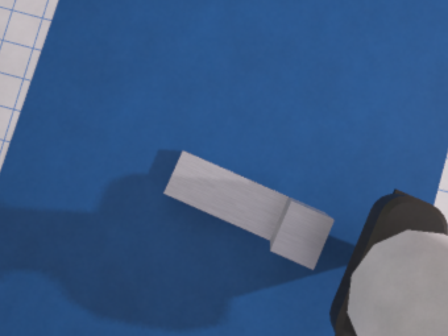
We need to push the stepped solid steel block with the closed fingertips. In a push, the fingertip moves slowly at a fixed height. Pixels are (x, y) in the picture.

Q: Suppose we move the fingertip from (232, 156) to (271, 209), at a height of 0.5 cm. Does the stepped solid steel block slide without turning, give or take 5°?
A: No.
